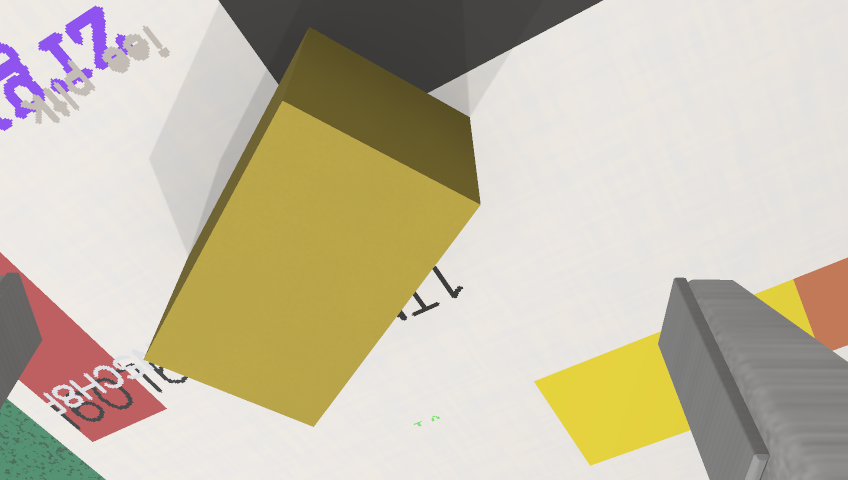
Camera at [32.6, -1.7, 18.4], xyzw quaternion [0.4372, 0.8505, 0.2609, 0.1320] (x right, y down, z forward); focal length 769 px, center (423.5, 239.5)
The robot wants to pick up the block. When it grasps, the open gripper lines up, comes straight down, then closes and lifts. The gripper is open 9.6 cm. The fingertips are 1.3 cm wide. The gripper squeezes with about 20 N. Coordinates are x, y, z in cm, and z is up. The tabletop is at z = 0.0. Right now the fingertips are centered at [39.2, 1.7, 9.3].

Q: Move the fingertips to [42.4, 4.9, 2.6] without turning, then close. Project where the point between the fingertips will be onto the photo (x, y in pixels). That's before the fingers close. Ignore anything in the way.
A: [405, 276]

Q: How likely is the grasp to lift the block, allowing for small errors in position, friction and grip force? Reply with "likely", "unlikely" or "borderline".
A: unlikely
